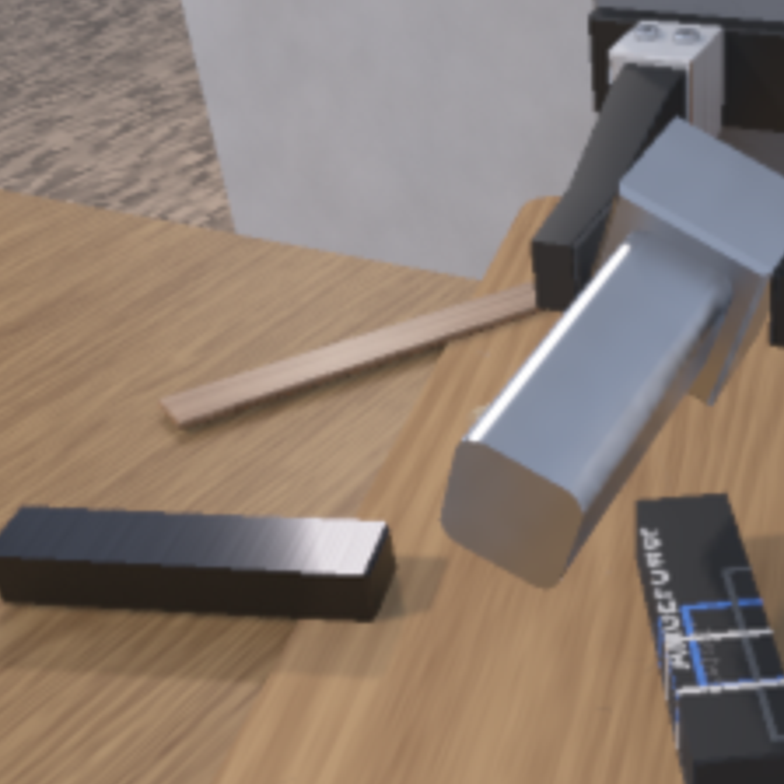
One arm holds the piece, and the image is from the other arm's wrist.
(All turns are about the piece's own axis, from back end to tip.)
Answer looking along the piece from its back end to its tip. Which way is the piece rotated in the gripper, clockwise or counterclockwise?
counterclockwise
